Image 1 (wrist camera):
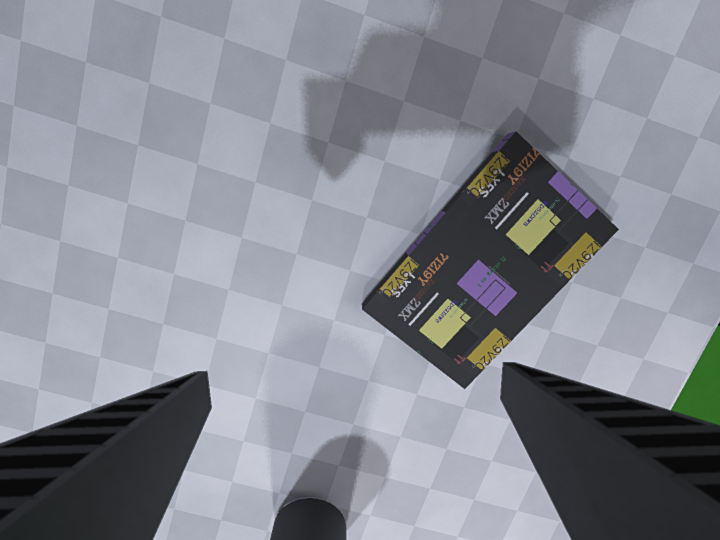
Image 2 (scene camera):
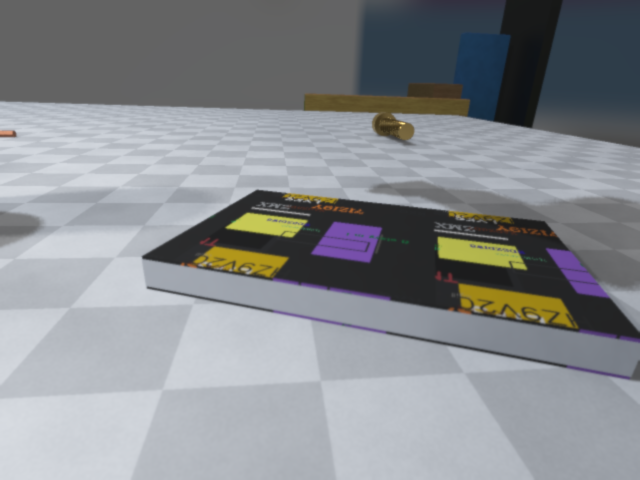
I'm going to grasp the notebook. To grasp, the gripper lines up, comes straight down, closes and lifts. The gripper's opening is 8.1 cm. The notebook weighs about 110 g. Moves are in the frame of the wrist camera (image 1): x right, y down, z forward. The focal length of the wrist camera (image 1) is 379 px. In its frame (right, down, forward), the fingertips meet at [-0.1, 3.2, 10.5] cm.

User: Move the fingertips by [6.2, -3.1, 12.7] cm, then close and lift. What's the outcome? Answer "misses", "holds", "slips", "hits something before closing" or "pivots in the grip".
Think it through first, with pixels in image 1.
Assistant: Open fingertips: [394, 273] and [525, 270]
Their height above the table: 0.8 cm
Way in: a finger hits the notebook at [534, 262].
Answer: hits something before closing

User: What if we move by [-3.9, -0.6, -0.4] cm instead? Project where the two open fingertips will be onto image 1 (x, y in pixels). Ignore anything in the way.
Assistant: [58, 371] and [363, 362]

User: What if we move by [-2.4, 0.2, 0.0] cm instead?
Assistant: [121, 396] and [413, 387]

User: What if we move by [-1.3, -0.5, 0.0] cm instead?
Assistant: [164, 372] and [456, 363]

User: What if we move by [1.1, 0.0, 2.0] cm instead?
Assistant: [268, 370] and [512, 362]

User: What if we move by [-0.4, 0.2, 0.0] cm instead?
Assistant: [197, 396] and [488, 388]

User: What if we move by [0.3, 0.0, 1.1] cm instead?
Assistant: [233, 377] and [496, 369]

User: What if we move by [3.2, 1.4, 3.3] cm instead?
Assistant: [333, 399] and [554, 393]
